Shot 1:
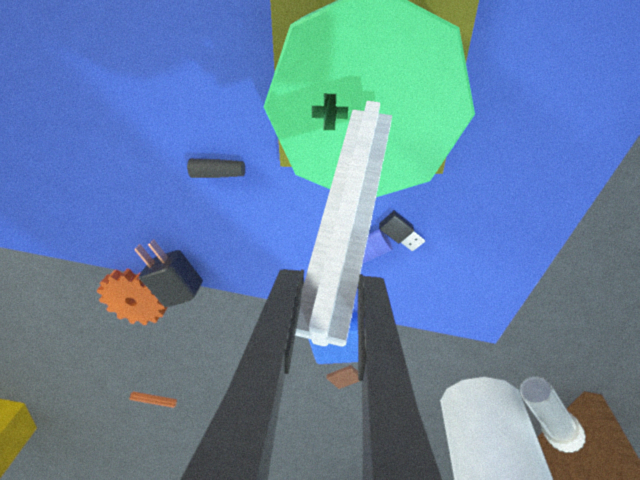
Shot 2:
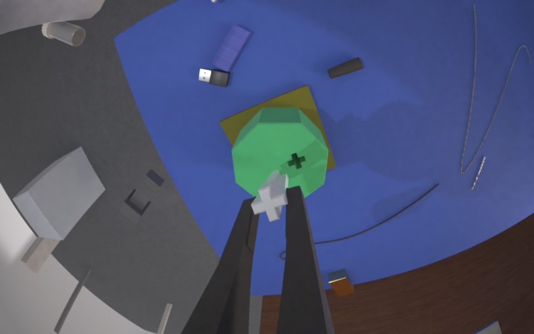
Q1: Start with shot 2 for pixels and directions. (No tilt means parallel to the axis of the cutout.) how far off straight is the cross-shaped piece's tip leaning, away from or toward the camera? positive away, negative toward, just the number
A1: +27°
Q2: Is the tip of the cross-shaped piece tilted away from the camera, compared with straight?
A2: Yes
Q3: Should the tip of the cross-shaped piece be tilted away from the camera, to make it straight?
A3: No
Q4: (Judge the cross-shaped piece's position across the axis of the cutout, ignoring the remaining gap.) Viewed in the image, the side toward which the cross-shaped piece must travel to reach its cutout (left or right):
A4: Right
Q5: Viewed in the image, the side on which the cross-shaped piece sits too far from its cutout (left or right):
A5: Left
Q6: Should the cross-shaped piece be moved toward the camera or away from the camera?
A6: toward the camera
